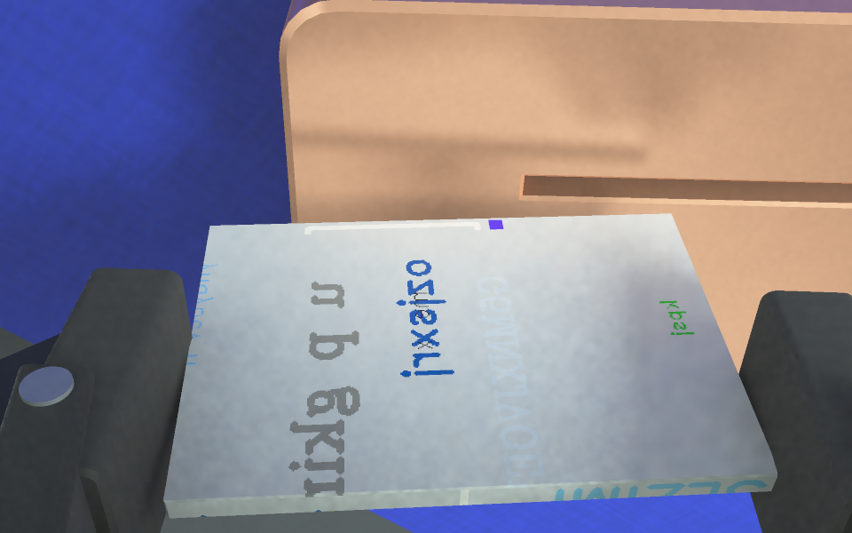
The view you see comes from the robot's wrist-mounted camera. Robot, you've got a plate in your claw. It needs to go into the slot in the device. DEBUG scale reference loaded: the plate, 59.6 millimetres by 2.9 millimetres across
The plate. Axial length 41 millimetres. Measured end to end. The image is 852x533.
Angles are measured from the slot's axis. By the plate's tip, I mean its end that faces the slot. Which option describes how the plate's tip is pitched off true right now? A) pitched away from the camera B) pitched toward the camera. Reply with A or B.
B
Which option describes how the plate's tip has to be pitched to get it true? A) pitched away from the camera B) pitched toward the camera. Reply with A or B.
A
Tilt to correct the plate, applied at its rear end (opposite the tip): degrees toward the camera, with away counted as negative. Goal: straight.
4°
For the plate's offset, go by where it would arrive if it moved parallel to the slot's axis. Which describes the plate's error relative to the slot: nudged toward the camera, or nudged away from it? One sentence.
It's nudged toward the camera.
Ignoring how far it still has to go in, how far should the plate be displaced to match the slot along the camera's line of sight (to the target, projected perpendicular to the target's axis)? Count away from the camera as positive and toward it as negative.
+13.6 mm
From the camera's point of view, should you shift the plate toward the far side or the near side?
The far side
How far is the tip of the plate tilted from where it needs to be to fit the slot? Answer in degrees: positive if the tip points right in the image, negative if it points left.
-3°
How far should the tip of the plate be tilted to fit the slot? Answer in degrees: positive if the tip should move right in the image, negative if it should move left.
+3°
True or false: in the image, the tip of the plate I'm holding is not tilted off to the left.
False
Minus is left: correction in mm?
38.9 mm
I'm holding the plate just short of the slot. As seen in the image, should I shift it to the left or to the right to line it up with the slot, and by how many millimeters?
To the right, 38.9 mm
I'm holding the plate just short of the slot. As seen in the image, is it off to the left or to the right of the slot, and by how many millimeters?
To the left, 38.9 mm
